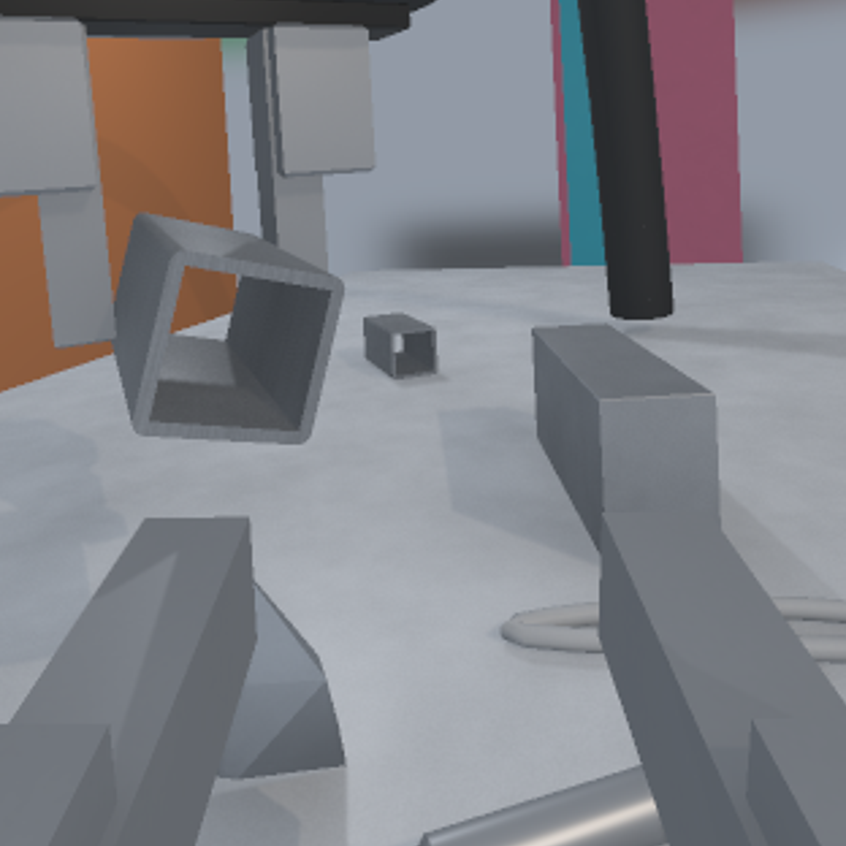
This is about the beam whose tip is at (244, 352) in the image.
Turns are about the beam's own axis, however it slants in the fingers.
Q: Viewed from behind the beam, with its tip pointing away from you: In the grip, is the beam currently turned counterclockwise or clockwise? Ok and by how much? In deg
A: counterclockwise, 17°
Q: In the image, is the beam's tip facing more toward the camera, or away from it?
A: toward
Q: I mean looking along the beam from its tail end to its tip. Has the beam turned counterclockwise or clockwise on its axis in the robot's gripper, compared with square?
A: counterclockwise
